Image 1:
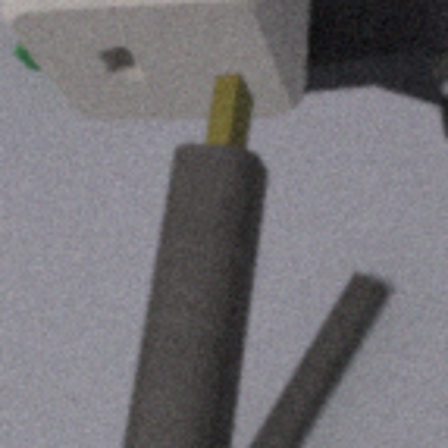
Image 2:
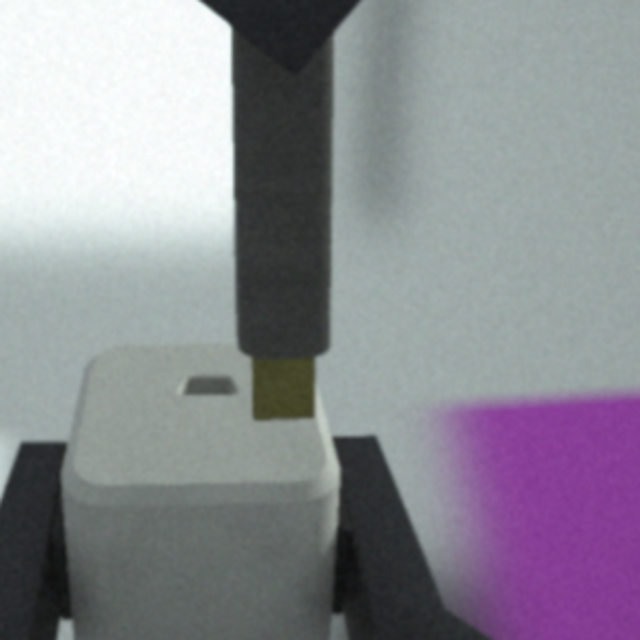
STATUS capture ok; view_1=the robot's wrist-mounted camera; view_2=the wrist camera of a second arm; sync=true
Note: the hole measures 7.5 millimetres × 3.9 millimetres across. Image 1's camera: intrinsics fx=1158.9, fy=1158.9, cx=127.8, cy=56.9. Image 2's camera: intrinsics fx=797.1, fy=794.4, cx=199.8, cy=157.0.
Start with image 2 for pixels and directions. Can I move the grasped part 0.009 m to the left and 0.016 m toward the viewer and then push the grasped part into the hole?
No. That move goes the wrong way. Swing the grasped part's tail end 4° toward the viewer, pivoting on its tip. Move the grasped part 0.009 m to the left and 0.016 m away from the viewer. Then slide it straight in.
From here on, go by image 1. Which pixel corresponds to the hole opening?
(119, 64)
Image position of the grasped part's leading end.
(233, 85)
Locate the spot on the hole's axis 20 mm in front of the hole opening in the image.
(96, 223)
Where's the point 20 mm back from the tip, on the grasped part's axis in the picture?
(205, 268)
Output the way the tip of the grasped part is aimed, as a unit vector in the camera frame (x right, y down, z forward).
[0.18, -0.89, 0.42]
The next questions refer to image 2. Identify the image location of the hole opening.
(208, 384)
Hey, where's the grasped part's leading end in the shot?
(282, 412)
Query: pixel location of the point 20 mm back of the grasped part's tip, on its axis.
(281, 236)
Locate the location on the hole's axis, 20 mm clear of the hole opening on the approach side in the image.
(208, 243)
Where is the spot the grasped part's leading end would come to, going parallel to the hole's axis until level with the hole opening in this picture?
(280, 468)
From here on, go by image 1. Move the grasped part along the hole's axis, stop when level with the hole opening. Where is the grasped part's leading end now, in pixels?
(239, 26)
